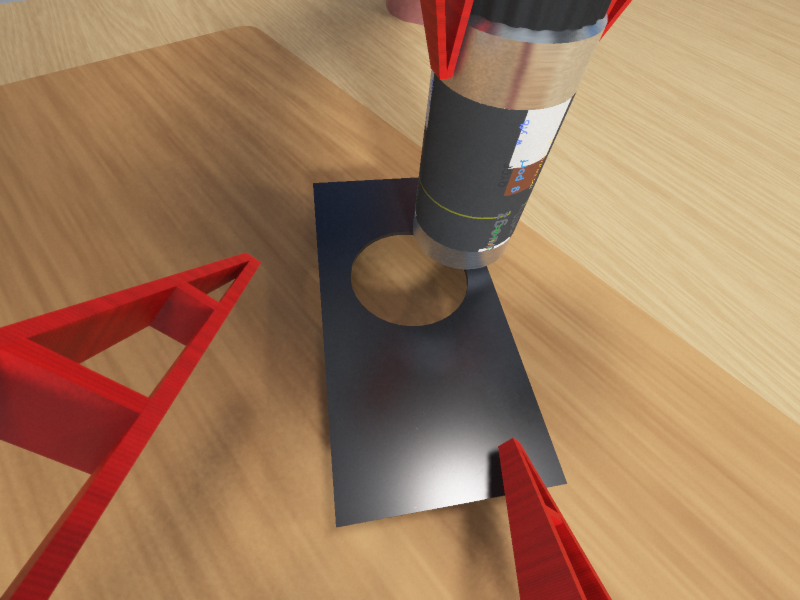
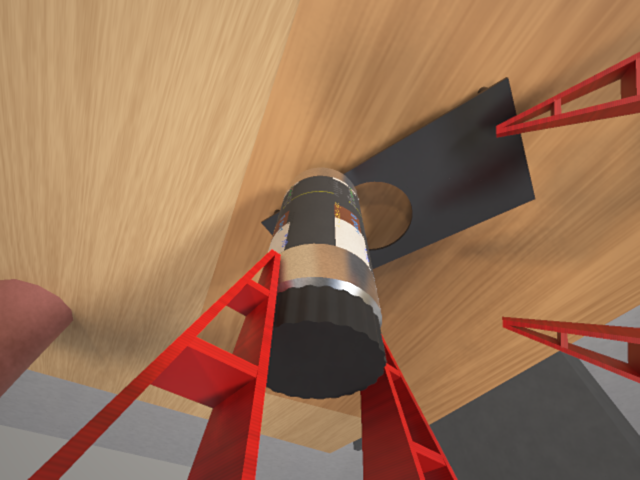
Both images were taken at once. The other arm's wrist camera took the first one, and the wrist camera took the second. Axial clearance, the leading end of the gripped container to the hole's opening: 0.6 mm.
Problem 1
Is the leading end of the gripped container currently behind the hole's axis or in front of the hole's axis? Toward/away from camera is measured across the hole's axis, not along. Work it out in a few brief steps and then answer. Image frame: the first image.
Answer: The first image: leading end at (459, 234), hole at (409, 274)
The second image: leading end at (321, 201), hole at (371, 219)
Let g be the gap along the axis, d the offset away from the first image's camera, and s the offset to the right in the first image
s ≈ 16.9 mm
In the first image it looks 21.3 mm out along the axis: 0.61 g + 0.79 d - 0.07 s = 21.3
In the second image it looks -26.2 mm across the axis (right is positive): -0.99 d + 0.1 s = -26.2
Solving: g = 0.4 mm, d = 28.2 mm
Answer: behind
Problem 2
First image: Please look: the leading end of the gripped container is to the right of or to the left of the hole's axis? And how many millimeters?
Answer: 16.9 mm right
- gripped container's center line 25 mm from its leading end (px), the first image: (471, 190)
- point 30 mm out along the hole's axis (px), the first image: (417, 222)
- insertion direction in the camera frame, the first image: [-0.07, 0.55, 0.83]
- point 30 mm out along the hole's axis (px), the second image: (378, 248)
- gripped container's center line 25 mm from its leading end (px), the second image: (320, 224)
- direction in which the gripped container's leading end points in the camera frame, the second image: [0.02, -0.58, 0.81]
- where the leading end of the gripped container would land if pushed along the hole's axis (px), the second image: (321, 201)
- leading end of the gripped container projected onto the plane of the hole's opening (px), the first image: (459, 234)
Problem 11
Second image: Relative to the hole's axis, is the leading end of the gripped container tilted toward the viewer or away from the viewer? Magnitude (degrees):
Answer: 1° toward
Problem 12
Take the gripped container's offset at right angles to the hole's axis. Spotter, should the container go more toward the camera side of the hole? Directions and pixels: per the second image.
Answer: No
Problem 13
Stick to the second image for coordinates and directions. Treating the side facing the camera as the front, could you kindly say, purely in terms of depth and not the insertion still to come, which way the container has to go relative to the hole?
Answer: Toward the back
